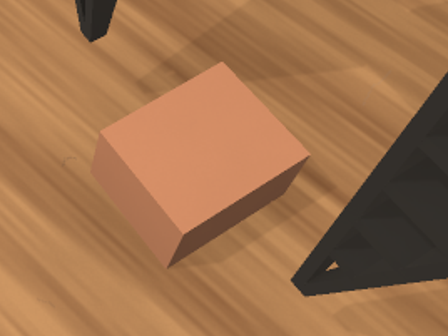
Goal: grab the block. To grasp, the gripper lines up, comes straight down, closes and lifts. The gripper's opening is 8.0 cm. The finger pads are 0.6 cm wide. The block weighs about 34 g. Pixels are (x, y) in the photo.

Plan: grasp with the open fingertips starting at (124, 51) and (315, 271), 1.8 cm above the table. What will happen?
It's held firmly, and lifts cleanly.
